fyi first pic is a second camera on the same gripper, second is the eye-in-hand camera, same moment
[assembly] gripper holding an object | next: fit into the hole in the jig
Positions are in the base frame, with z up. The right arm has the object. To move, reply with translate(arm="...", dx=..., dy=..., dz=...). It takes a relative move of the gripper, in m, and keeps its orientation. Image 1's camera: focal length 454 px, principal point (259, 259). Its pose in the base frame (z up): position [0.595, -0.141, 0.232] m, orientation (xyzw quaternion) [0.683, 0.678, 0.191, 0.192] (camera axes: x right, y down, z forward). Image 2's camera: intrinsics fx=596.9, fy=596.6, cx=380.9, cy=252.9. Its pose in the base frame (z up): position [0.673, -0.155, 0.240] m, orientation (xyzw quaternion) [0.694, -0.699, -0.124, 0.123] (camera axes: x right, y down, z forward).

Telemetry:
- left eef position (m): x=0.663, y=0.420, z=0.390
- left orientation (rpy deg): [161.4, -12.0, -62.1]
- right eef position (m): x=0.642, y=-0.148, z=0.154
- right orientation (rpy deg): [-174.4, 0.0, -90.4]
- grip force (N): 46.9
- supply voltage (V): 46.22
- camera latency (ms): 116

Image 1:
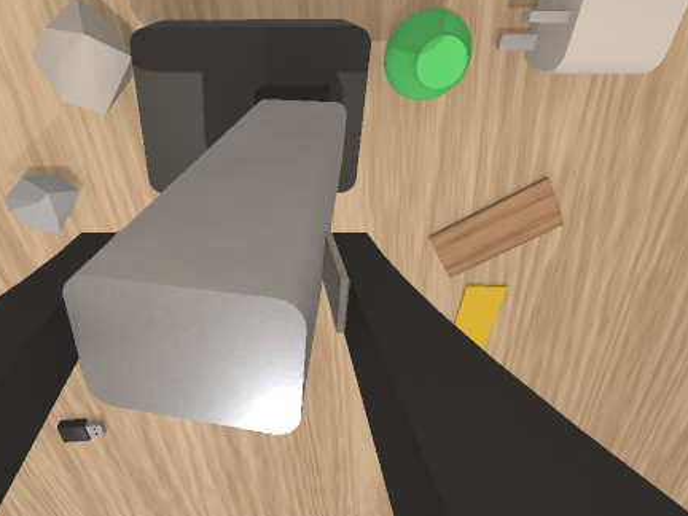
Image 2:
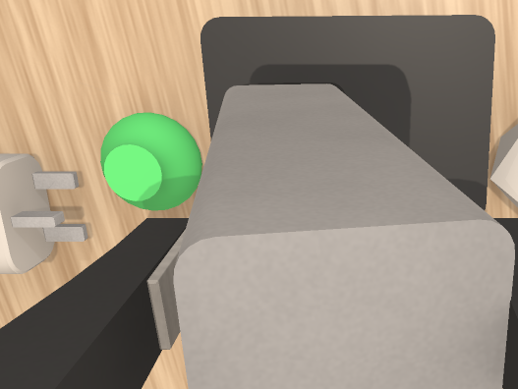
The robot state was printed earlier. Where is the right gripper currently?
x=0.642, y=-0.148, z=0.154

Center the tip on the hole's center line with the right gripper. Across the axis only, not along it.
translate(arm="right", dx=-0.002, dy=0.001, dz=0.000)

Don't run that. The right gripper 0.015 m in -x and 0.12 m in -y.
translate(arm="right", dx=-0.015, dy=-0.120, dz=0.000)

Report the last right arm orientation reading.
[-174.4, 0.0, -90.4]
